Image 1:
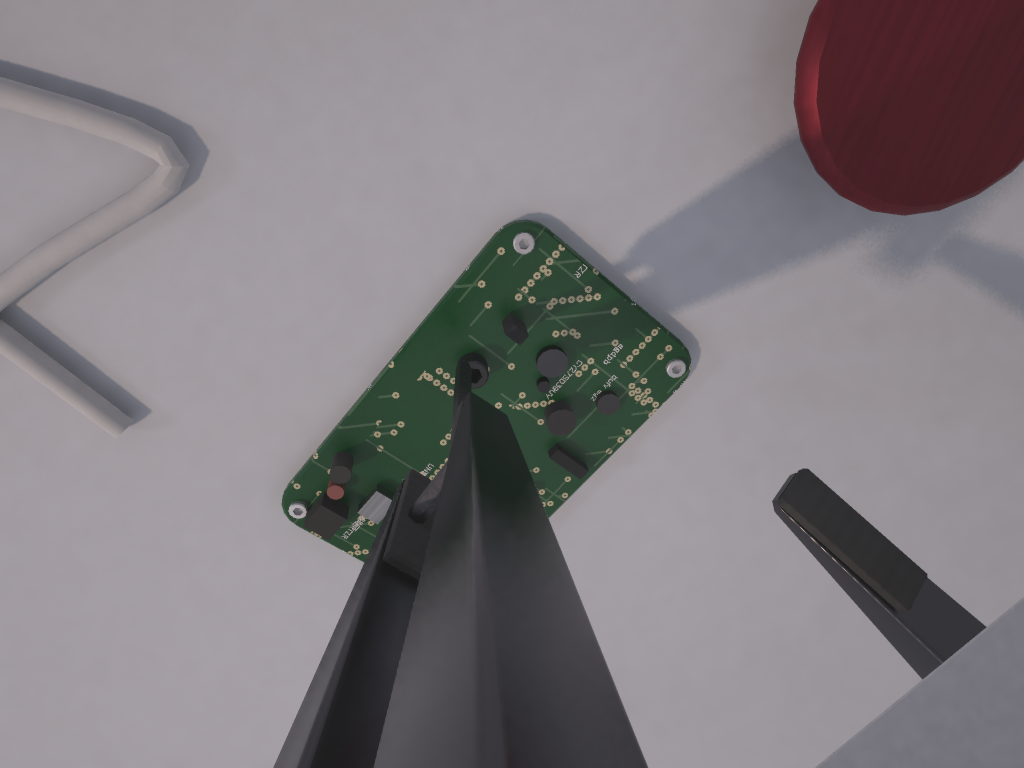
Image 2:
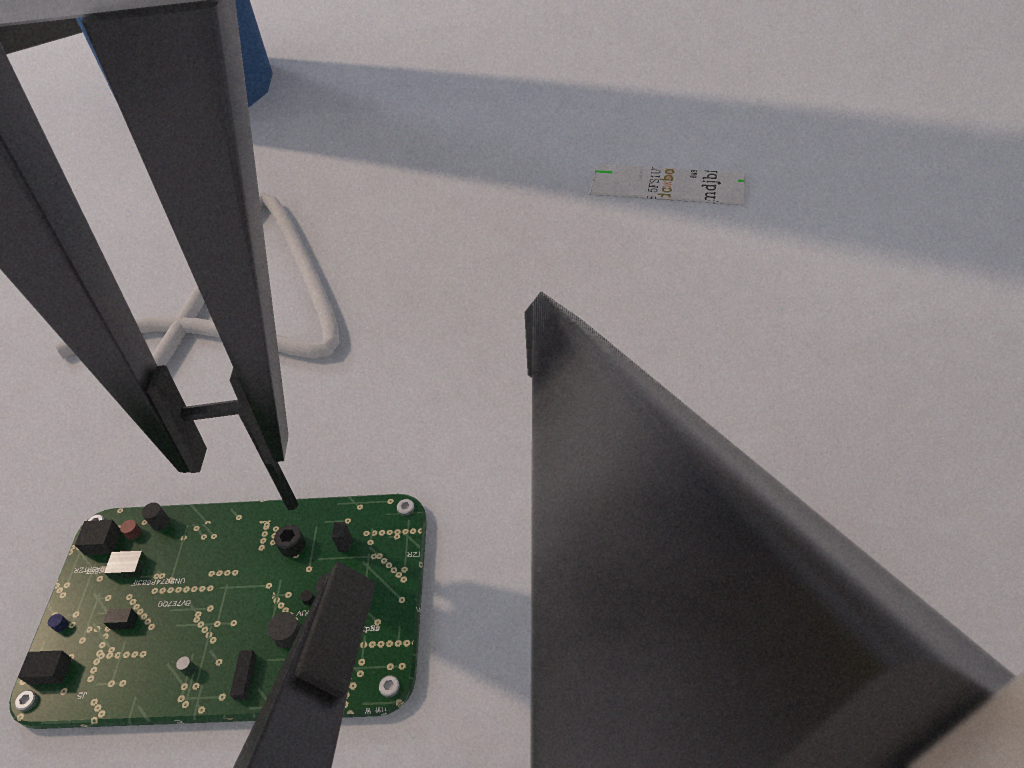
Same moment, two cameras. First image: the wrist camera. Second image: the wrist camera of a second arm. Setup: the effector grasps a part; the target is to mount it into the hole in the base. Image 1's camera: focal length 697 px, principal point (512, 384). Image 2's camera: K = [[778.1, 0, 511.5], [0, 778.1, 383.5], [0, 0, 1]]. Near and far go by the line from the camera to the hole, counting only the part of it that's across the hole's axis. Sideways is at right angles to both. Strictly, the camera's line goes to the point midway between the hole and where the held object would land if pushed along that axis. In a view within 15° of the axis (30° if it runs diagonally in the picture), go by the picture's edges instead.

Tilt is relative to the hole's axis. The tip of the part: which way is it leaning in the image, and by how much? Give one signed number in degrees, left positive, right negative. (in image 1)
-3°

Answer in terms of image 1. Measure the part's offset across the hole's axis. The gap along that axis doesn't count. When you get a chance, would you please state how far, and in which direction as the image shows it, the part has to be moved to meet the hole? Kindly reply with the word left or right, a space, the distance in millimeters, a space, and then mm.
right 2 mm

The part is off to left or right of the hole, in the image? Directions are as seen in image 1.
Left

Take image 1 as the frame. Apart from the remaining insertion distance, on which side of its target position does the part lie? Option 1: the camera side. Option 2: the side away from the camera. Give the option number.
1

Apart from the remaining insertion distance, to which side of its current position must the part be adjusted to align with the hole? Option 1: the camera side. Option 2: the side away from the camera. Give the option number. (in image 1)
2
